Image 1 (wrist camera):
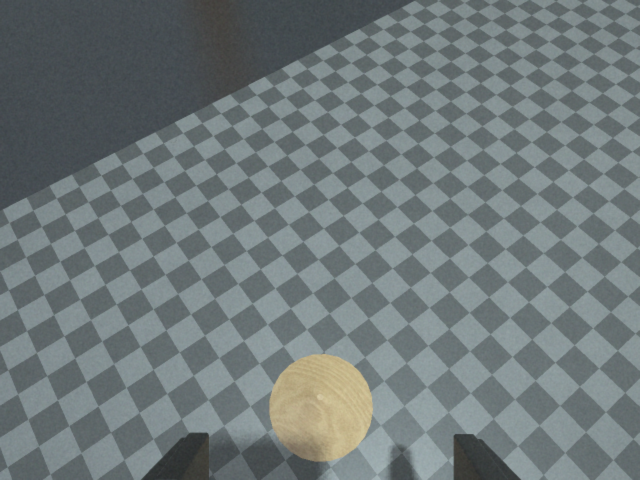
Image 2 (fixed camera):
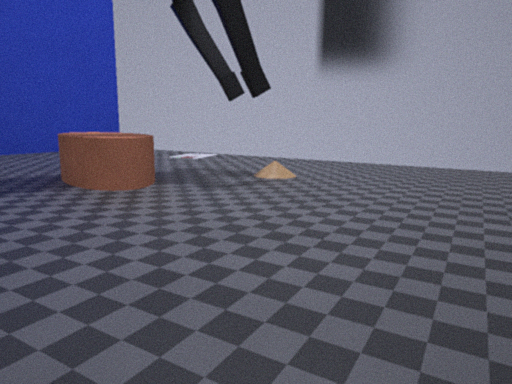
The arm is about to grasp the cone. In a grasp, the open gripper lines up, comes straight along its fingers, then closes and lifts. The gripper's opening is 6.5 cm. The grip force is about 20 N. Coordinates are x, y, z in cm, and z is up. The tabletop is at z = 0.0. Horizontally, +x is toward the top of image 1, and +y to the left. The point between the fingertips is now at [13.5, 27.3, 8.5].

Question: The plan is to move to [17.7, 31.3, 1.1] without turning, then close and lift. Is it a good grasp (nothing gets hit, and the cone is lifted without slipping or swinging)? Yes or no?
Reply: No
